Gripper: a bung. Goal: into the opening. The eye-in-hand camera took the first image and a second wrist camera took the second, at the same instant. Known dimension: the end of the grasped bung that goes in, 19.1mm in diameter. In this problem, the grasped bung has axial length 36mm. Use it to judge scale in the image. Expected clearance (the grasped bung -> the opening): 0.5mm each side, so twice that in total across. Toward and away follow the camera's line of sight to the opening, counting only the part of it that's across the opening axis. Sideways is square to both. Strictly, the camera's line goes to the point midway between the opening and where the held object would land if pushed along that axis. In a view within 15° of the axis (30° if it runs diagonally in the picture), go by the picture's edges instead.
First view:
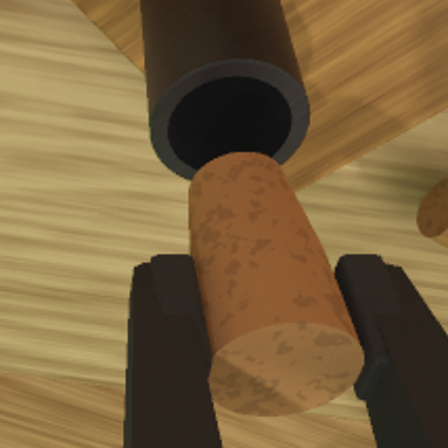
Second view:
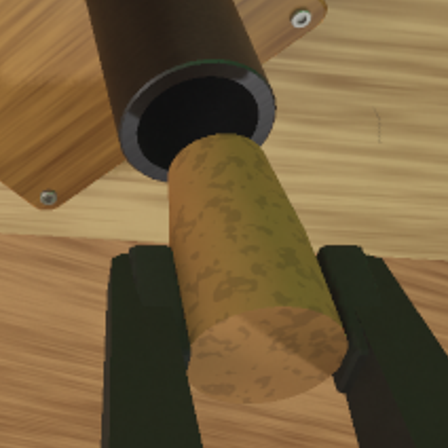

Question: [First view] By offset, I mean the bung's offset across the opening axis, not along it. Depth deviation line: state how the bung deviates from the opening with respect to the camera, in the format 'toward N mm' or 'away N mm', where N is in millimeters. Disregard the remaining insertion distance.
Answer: away 1.8 mm

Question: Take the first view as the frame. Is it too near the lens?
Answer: No

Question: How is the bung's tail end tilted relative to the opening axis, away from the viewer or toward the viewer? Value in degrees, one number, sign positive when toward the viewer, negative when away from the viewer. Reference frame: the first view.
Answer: -1

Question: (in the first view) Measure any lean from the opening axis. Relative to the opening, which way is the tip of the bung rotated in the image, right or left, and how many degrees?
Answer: Left, 3 degrees

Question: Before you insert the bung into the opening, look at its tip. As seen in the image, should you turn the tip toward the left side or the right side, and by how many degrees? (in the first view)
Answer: The right side, 3 degrees

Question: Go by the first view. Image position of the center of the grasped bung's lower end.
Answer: [236, 188]

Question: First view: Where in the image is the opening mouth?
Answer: [229, 127]

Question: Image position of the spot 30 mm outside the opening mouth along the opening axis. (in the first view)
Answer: [251, 256]

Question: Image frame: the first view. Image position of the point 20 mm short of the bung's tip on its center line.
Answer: [260, 282]

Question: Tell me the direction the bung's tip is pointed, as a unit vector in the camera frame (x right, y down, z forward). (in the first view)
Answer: [0.00, -0.73, 0.68]

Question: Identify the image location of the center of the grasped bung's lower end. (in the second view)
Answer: [217, 172]

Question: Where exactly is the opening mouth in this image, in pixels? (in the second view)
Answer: [197, 126]

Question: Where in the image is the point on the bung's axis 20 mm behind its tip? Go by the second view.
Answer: [241, 267]

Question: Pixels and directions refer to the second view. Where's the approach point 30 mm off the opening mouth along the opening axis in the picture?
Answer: [241, 259]

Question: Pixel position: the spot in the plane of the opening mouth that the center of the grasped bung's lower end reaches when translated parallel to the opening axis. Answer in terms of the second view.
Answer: [198, 118]

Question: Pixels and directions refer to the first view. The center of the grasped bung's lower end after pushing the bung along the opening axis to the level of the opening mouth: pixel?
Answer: [227, 136]
